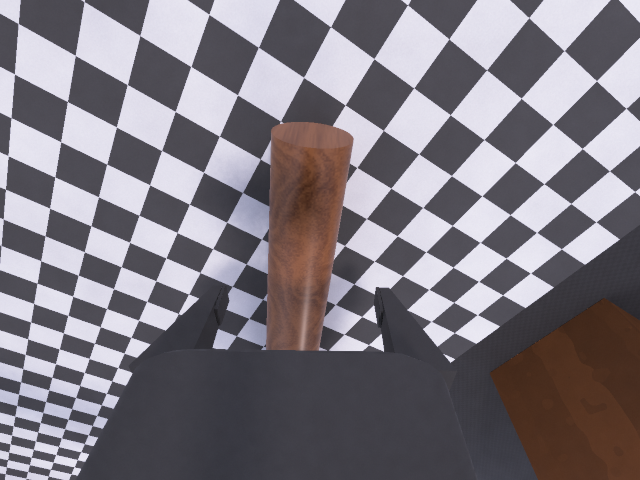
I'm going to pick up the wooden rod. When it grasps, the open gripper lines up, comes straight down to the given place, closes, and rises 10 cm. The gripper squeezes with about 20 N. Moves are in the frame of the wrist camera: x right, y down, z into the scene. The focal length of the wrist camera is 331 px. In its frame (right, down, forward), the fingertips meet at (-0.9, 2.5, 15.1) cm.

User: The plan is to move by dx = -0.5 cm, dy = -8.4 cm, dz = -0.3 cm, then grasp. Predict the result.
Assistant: The fingers miss it, and close on air.

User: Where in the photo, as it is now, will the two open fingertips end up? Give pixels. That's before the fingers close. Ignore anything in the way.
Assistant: (215, 105) and (365, 106)

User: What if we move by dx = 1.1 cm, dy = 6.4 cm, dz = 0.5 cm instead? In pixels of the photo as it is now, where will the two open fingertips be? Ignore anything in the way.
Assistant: (254, 426) and (396, 428)

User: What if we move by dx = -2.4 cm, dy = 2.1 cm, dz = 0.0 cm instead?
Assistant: (175, 338) and (321, 340)

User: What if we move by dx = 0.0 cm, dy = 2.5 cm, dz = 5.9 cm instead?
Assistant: (253, 316) and (359, 318)

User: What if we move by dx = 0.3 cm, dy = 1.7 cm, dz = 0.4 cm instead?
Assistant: (236, 327) and (379, 329)

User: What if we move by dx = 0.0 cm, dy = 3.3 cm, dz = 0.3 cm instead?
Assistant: (229, 363) and (373, 365)

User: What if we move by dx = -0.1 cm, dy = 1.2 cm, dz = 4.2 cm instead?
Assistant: (245, 302) and (360, 304)

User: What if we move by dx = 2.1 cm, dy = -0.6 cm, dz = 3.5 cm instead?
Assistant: (282, 271) and (401, 273)

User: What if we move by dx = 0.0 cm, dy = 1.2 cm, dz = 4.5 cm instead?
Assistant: (248, 301) and (362, 302)
